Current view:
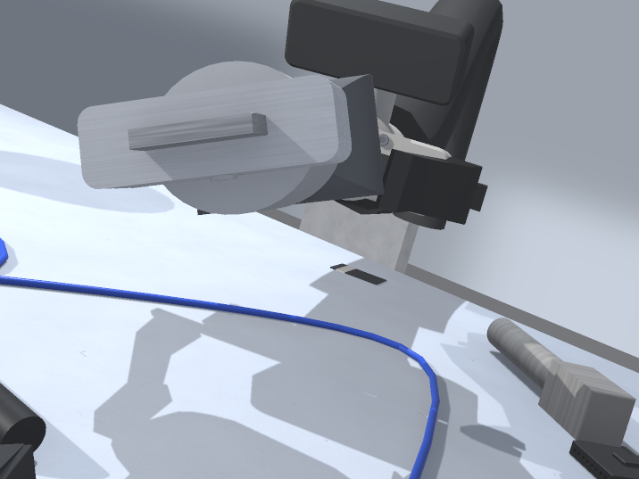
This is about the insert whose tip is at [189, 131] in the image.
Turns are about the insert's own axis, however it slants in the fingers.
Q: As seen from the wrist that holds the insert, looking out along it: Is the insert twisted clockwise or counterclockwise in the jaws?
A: Clockwise

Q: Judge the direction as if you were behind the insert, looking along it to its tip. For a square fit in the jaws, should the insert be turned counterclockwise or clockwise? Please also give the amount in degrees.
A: 24 degrees counterclockwise

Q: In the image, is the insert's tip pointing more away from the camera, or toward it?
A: Toward

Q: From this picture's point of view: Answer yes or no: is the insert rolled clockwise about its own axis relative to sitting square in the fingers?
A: No
